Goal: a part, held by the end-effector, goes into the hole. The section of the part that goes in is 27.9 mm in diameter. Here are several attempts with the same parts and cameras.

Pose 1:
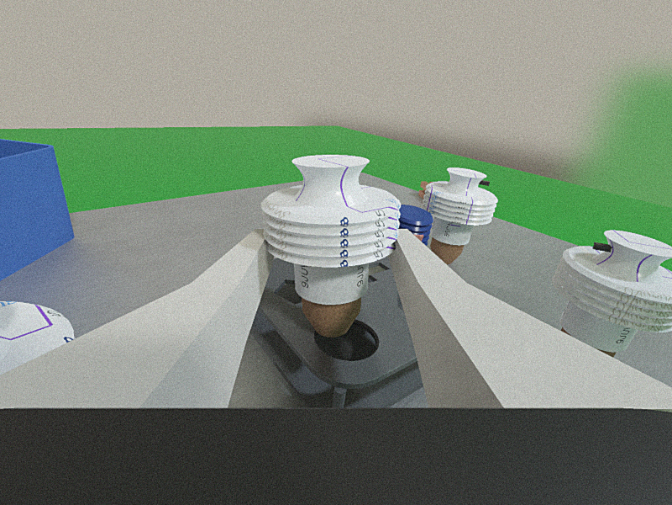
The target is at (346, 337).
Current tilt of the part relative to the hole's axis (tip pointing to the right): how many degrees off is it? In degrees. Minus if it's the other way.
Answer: 6
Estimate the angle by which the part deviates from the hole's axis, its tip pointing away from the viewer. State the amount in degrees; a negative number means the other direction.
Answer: -2

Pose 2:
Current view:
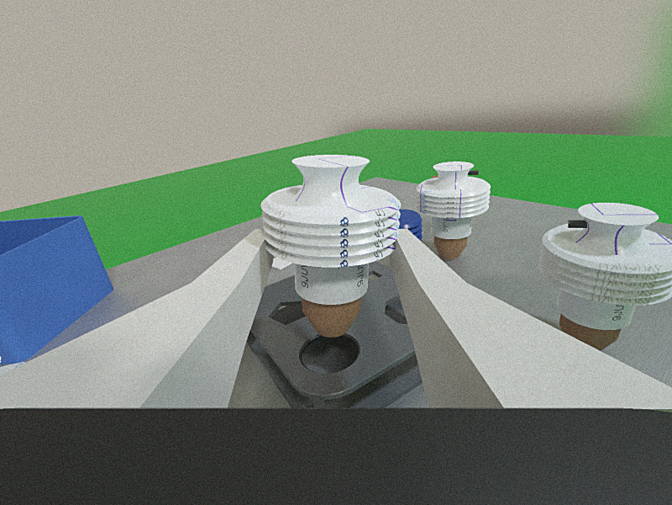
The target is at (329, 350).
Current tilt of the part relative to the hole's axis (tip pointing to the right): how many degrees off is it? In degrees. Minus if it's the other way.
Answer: -6
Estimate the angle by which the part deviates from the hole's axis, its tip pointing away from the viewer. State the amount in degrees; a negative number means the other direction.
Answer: -2

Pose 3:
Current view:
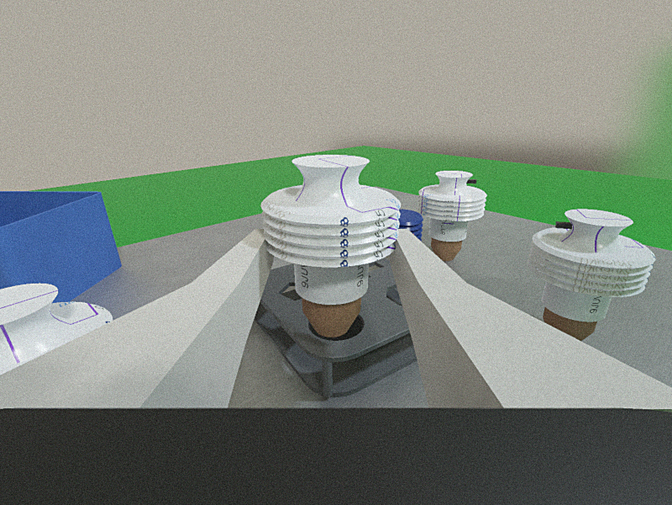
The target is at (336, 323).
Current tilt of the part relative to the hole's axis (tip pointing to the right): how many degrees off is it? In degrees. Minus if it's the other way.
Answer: -1
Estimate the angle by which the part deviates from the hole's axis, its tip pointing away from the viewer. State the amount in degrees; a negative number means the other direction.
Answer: 0
